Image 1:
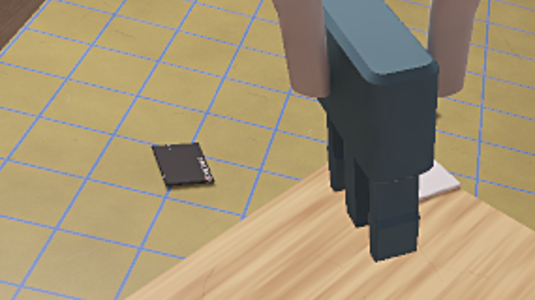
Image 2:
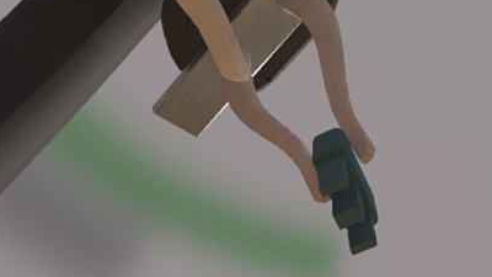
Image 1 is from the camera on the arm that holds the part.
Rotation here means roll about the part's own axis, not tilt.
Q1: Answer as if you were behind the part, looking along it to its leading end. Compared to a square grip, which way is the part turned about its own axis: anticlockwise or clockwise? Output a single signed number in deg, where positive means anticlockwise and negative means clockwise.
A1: +22
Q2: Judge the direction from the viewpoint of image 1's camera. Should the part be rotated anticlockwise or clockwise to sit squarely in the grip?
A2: Clockwise
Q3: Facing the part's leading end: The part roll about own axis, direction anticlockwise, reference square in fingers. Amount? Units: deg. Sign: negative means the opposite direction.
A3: -22
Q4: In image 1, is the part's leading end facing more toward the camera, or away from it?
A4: Away
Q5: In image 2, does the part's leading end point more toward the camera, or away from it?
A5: Toward
